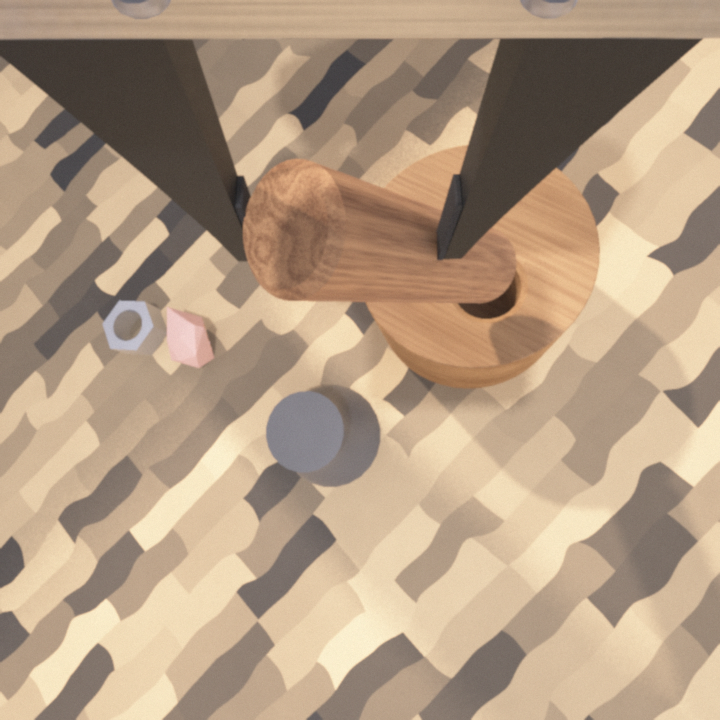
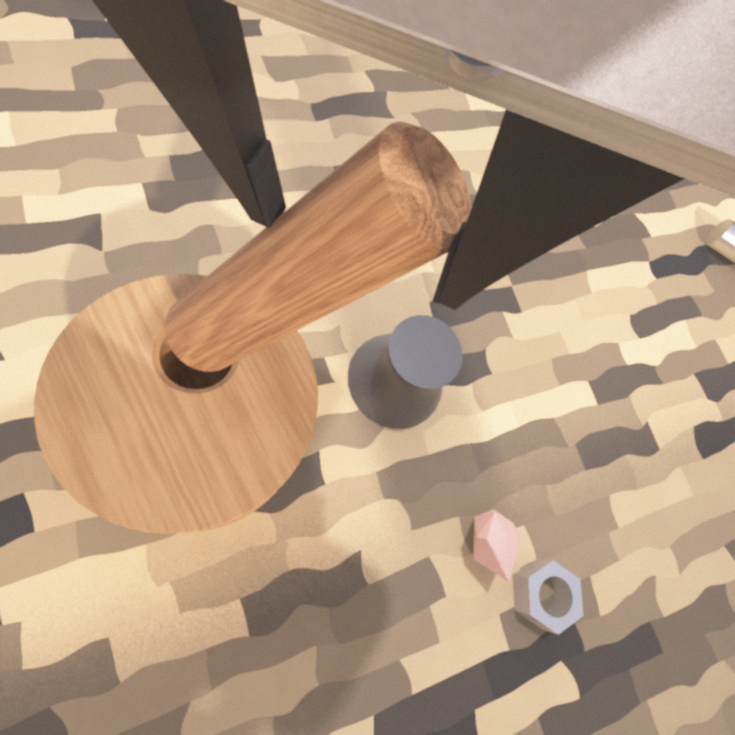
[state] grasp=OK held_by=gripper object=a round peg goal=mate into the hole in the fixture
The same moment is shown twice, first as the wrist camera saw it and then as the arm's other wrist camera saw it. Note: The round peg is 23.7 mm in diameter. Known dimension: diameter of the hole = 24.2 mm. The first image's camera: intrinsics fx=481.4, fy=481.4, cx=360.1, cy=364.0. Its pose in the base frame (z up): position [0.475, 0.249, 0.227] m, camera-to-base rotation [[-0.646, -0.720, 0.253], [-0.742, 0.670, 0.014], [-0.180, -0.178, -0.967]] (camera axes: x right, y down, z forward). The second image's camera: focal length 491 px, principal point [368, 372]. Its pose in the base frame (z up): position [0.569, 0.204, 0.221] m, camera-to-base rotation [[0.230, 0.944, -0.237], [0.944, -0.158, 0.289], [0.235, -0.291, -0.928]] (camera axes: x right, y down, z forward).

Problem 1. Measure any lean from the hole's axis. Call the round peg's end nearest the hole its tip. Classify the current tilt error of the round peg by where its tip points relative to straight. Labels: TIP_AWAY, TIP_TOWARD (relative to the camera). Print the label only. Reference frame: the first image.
TIP_AWAY
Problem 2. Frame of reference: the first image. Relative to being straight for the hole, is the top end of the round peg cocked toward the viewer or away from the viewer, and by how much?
Toward the viewer, 21°
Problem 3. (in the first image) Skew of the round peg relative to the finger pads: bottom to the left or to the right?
right
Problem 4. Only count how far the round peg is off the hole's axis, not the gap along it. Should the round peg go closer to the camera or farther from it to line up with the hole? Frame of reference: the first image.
Farther
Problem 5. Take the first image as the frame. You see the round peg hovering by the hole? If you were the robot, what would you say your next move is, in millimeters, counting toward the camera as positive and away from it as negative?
-1.3 mm
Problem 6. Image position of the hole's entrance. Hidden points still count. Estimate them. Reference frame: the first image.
[487, 285]
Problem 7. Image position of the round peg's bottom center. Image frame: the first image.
[481, 266]
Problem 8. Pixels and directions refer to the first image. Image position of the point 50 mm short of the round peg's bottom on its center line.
[403, 252]
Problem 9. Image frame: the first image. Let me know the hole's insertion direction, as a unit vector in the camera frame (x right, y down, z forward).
[0.18, 0.18, 0.97]
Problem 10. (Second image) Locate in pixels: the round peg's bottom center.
[201, 334]
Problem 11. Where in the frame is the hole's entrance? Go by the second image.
[196, 353]
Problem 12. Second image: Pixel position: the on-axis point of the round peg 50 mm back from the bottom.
[298, 270]
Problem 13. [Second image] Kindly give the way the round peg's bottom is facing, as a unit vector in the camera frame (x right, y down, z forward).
[-0.68, 0.24, 0.69]
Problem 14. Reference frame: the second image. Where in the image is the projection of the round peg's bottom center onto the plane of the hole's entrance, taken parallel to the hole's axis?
[206, 356]
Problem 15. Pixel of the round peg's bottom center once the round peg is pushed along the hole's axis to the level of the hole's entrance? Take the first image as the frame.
[477, 287]
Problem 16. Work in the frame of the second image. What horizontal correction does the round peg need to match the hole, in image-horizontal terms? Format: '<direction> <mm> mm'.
left 2.8 mm
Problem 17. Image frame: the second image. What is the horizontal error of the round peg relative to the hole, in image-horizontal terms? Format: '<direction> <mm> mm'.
right 2.8 mm
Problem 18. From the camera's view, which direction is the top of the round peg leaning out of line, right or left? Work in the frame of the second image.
Right
